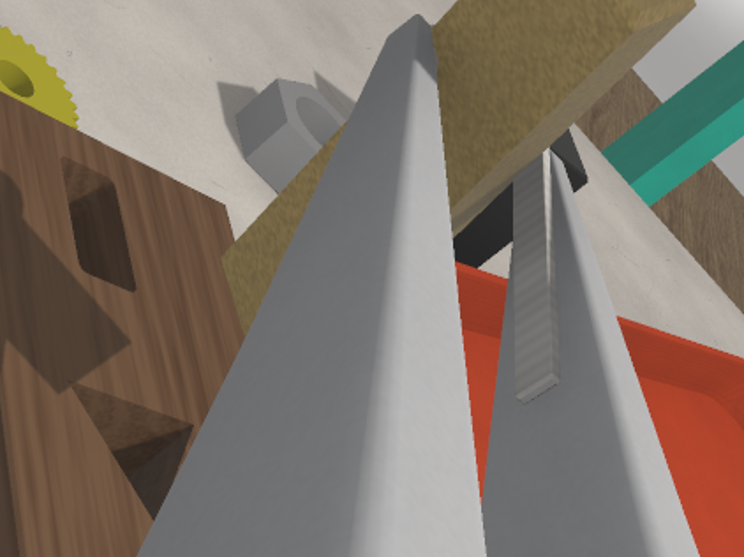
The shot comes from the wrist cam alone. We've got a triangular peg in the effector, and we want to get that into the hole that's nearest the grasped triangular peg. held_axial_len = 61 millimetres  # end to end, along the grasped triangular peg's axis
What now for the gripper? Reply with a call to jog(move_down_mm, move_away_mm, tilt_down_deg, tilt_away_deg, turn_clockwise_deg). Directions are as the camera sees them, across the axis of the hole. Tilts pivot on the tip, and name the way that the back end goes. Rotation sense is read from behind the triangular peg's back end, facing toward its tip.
jog(0.2, -0.9, 5, 10, -24)

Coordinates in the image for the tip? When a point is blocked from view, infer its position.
(272,333)

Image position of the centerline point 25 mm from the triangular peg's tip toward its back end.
(403,202)

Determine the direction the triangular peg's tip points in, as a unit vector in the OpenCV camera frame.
[-0.61, 0.60, 0.51]

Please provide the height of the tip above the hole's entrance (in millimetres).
23

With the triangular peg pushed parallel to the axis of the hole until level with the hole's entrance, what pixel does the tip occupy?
(143,438)

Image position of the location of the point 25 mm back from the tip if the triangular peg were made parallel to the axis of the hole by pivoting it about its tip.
(430,206)
